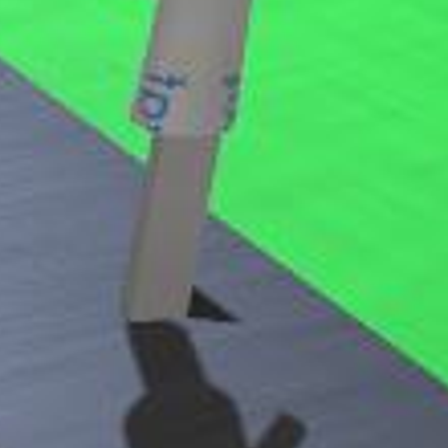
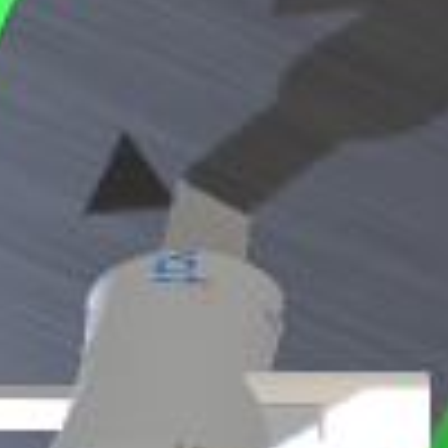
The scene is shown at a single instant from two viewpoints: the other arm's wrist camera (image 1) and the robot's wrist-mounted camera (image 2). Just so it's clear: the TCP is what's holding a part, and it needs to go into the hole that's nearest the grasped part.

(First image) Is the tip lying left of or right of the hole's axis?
left

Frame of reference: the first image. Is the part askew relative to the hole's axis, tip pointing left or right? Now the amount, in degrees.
1.3° right

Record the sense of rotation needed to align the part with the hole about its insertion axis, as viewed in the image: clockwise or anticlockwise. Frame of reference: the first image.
clockwise

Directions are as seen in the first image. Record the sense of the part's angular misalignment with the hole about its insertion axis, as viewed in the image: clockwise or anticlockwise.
anticlockwise

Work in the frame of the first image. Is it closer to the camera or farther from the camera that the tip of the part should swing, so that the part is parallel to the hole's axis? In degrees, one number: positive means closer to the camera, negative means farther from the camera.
-7.8

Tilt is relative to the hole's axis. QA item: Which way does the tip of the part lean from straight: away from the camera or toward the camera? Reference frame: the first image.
The tip leans 7.8° toward the camera.

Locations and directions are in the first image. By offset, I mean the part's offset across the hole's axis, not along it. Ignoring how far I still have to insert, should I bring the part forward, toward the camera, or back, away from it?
I should bring it back.

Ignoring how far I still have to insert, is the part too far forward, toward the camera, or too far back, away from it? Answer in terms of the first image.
It's too far forward.
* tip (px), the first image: [145, 312]
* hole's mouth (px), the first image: [197, 306]
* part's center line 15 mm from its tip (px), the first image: [178, 137]
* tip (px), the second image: [203, 216]
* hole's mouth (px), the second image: [130, 183]
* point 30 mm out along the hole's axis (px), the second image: [139, 328]
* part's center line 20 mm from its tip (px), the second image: [182, 330]
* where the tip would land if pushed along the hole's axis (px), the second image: [202, 214]
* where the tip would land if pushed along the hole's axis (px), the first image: [144, 318]
